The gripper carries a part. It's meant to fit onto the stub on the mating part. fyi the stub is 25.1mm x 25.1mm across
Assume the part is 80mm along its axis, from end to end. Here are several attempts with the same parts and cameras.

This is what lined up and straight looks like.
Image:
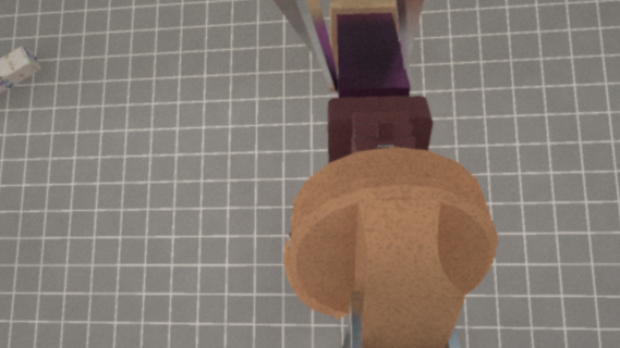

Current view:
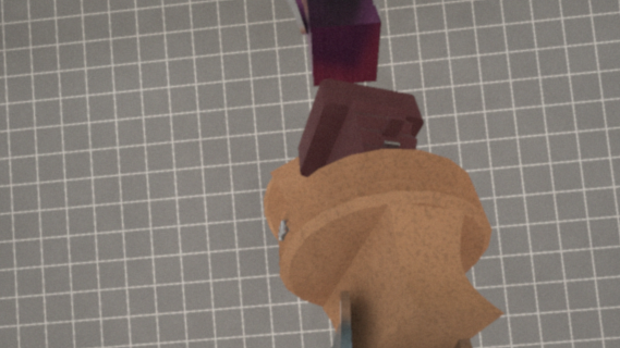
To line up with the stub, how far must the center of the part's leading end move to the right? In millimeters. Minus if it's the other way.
+2.2
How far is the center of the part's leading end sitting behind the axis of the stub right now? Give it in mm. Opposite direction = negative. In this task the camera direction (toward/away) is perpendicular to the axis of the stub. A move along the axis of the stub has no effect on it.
+7.6
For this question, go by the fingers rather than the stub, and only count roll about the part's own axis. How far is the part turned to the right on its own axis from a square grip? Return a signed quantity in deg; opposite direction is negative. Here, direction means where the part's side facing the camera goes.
+18
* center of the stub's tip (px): (345,56)
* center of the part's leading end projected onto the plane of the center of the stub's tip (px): (343,74)
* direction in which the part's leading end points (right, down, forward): [-0.07, -0.75, 0.65]
